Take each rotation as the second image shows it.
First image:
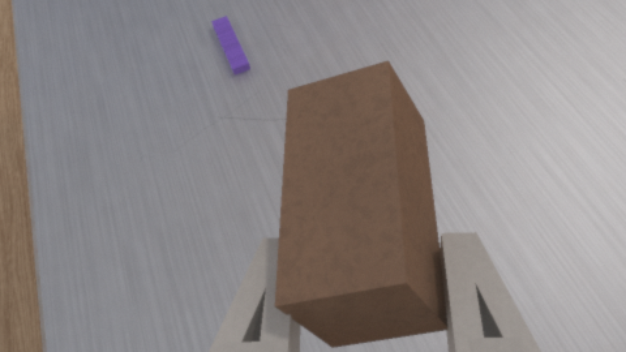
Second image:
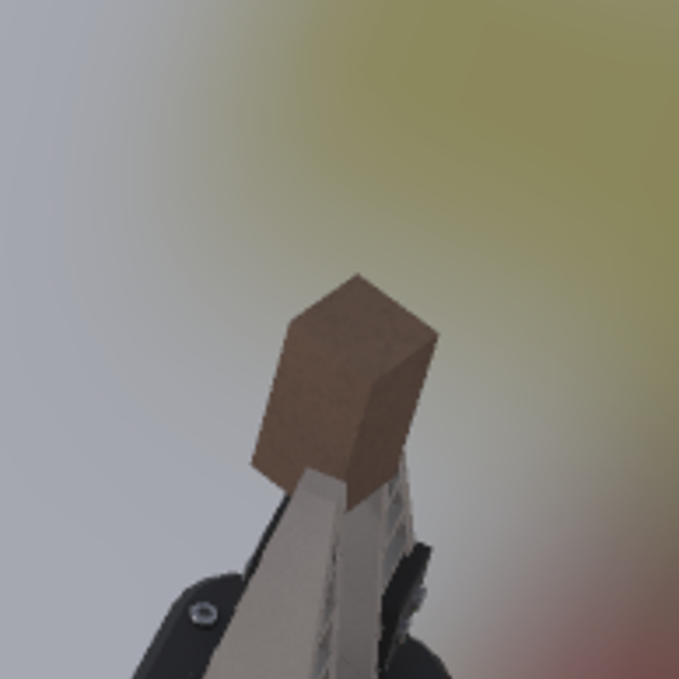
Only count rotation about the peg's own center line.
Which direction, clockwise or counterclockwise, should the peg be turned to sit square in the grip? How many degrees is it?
counterclockwise, 20°
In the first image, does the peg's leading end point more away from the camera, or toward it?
away
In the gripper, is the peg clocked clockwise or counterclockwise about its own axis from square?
clockwise
